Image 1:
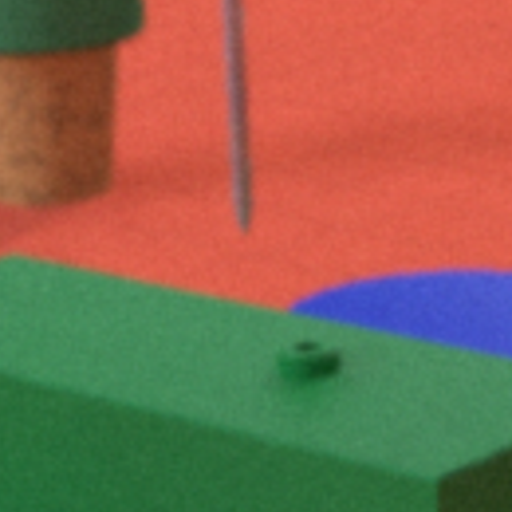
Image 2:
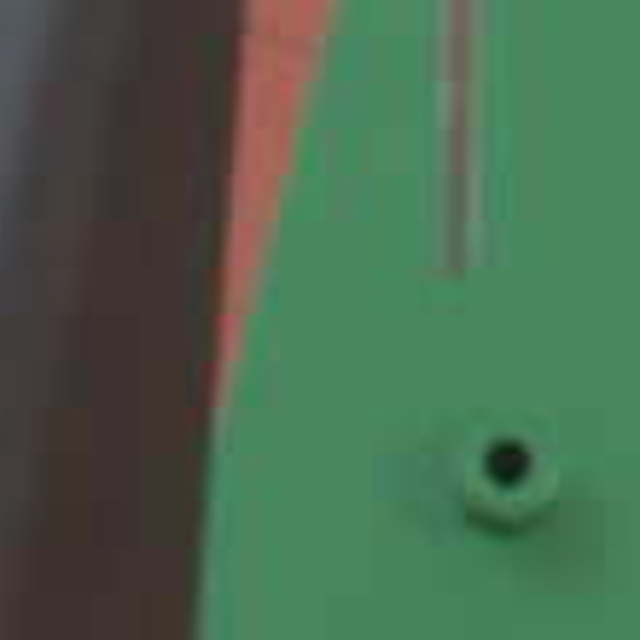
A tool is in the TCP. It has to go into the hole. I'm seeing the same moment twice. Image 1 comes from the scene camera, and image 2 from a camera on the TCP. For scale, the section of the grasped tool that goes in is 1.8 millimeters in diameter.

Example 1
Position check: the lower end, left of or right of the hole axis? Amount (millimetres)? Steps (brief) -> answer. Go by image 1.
Lower end at (245, 236), hole at (308, 347)
Gap along the axis ≈ 10.9 mm
Pushed straight in, it lands at (252, 350)
Its miss has a component of 56.1 px left
Scale that way ≈ 10.71 px/mm
Offset = 56.1 / 10.71 = 5.2 mm
Answer: Left, 5.2 mm

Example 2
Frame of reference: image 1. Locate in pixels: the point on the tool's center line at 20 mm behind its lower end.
(233, 17)

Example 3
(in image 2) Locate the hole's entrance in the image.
(507, 462)

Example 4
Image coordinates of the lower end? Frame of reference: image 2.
(458, 283)

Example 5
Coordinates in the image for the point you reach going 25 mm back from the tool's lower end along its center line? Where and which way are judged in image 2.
(461, 25)

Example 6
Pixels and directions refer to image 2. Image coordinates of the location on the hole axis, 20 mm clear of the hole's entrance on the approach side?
(510, 276)

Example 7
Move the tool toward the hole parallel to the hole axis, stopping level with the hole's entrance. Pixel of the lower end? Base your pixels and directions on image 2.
(458, 382)
